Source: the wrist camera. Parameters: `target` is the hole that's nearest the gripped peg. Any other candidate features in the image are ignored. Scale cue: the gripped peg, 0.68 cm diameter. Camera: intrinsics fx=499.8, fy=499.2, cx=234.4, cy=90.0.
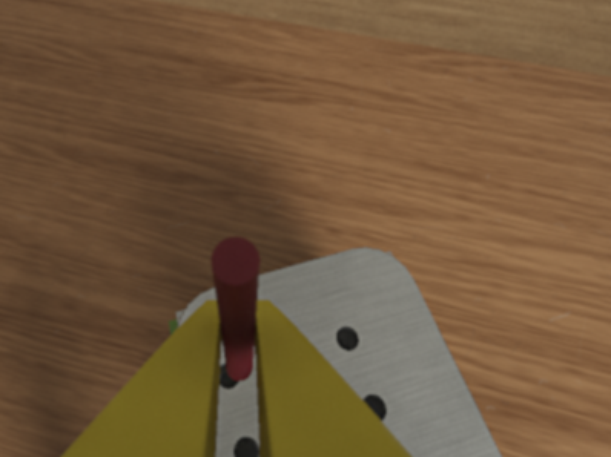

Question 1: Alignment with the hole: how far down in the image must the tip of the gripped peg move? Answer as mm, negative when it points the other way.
-3
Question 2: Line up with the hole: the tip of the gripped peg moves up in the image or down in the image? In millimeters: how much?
Up, 3 mm
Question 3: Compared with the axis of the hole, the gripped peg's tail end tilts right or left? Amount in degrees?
Left, 1°
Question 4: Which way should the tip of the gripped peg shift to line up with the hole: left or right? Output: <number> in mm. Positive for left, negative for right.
3
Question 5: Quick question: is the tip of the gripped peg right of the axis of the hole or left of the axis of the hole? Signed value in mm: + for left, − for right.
-3
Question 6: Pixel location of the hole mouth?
[228, 375]
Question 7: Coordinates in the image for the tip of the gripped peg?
[239, 365]
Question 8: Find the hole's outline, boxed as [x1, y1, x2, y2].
[216, 362, 240, 389]
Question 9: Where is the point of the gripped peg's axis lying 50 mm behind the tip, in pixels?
[237, 306]
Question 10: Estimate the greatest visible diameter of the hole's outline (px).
27 px
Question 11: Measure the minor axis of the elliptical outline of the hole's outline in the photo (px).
24 px
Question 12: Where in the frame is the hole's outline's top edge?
[228, 362]
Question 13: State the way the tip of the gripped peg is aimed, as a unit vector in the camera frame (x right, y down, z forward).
[0.01, 0.63, 0.77]
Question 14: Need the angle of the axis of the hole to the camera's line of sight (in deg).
10°
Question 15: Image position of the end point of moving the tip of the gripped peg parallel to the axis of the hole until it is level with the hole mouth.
[239, 386]
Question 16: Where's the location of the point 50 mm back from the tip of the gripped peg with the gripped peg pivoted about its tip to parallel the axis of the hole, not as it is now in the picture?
[240, 305]
